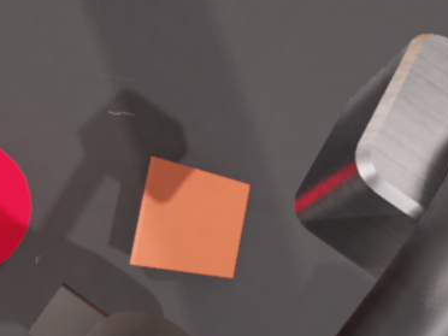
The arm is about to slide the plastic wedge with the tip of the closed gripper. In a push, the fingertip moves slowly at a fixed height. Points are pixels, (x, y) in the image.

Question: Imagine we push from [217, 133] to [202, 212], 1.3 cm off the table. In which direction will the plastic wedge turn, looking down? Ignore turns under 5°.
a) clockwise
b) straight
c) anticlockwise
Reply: a
